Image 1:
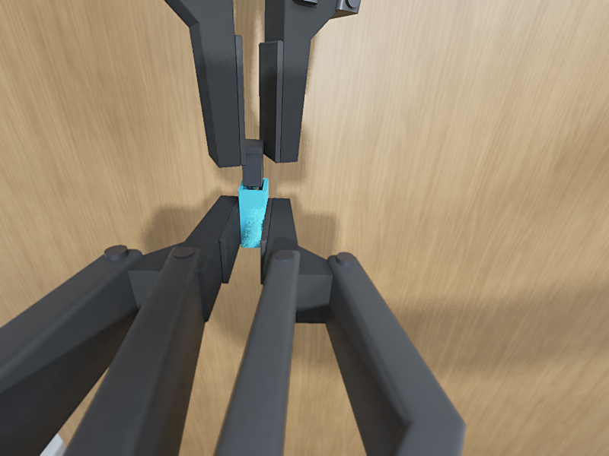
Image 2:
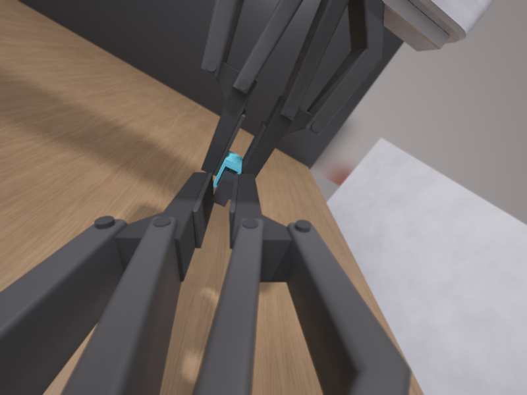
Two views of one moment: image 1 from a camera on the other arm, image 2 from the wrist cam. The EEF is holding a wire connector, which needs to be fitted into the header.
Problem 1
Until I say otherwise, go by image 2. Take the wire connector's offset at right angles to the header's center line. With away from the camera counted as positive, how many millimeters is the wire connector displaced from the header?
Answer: 1.5 mm
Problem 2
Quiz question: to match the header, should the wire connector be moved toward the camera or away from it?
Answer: Toward it
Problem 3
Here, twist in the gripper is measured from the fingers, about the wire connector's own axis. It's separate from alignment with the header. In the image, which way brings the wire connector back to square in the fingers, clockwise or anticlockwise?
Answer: anticlockwise
